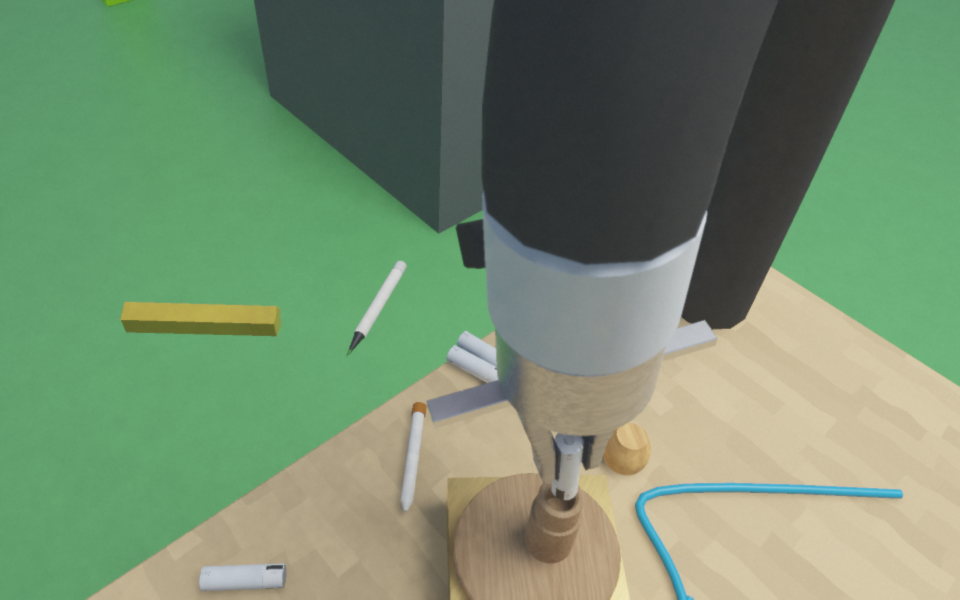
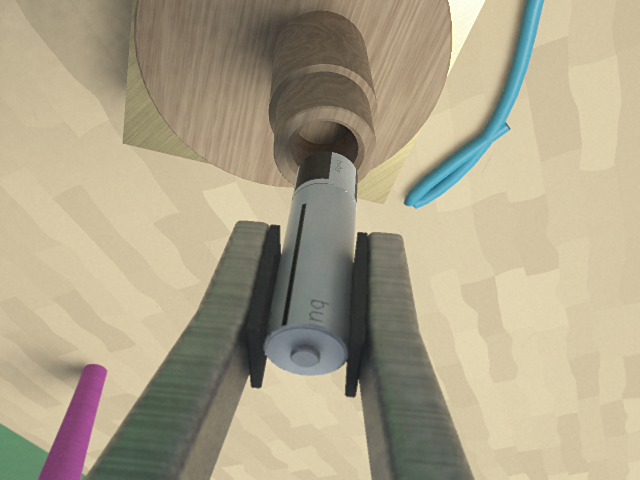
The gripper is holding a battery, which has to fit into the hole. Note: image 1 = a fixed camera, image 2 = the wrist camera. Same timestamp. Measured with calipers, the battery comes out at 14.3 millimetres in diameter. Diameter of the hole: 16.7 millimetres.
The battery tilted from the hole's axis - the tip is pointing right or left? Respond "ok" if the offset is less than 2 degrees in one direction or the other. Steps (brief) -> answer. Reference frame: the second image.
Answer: Tip at (327,176)
50 mm back along its center line: (305,353)
If it were straight, that would be at (336,355)
The difference has a component of 30.7 px left
At about 6.02 px/mm, that's 30.7 / 6.02 = 5.1 mm
Its back end leans asin(5.1 / 50) = 6° that way, so its tip points right
=> right
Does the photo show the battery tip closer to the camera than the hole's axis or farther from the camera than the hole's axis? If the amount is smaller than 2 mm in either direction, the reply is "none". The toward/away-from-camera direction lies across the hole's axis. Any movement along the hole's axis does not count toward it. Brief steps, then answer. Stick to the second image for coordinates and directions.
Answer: The second image: tip at (327,176), hole at (325,153)
The first image: tip at (564,488), hole at (561,496)
Let g be the gap along the axis, d the offset away from the second image's camera, and s the offset to the right in the second image
s ≈ 0.3 mm
In the second image it looks 5.4 mm out along the axis: 0.56 g + 0.83 d = 5.4
In the first image it looks 4.7 mm out along the axis: 0.49 g - 0.65 d + 0.58 s = 4.7
Solving: g = 9.4 mm, d = 0.1 mm
=> none
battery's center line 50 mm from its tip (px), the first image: (569,440)
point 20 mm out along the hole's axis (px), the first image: (566,478)
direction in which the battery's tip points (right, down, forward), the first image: [0.04, 0.66, 0.75]
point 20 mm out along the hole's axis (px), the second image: (327,204)
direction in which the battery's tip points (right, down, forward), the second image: [0.08, -0.67, 0.74]
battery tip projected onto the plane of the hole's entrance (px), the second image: (326,154)
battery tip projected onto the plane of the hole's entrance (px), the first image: (561,496)
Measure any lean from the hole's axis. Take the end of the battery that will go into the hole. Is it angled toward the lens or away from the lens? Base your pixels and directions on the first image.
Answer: Away from the lens
